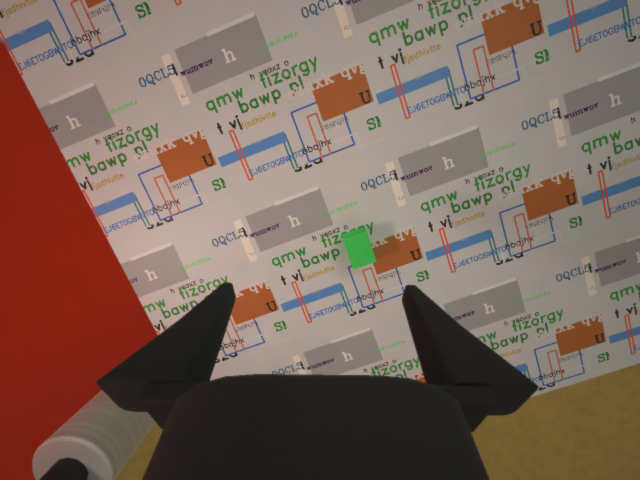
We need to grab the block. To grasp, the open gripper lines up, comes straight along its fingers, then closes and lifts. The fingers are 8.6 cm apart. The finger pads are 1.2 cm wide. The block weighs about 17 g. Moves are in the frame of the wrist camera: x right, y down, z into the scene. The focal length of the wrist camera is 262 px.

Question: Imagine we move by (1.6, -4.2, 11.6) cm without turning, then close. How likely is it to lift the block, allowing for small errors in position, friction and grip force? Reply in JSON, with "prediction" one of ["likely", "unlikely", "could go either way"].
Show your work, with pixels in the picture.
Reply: Open fingertips: (291, 223) and (381, 224)
Their height above the table: 1.5 cm
Way in: clear.
The fingers overlap it by 1.5 cm from their tips.
They meet a corner or a slope.
That's too steep for friction to hold.
Answer: {"prediction": "unlikely"}
